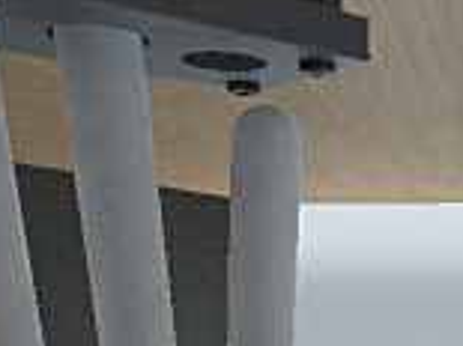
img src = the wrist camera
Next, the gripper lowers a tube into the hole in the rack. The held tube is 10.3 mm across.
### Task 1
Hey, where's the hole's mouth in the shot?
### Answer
[224, 62]
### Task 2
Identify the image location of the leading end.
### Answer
[268, 105]
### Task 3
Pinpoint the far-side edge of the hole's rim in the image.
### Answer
[226, 71]
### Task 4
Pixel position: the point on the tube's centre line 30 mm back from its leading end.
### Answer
[262, 311]
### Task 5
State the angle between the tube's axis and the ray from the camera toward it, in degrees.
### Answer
82 degrees
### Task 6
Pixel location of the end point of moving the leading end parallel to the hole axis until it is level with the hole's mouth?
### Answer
[265, 57]
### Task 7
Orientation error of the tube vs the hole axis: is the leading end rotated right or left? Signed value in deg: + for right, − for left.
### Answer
6
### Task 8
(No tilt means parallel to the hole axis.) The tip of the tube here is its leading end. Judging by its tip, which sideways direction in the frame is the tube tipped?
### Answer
Right
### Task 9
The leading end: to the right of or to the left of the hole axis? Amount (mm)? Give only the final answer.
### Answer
Right, 6 mm
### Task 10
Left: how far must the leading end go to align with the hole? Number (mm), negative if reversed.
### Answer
6
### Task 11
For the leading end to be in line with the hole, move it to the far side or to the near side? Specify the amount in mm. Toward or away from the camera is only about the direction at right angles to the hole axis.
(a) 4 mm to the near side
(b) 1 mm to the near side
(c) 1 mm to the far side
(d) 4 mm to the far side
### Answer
d
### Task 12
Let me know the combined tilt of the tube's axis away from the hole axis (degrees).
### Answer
6 degrees
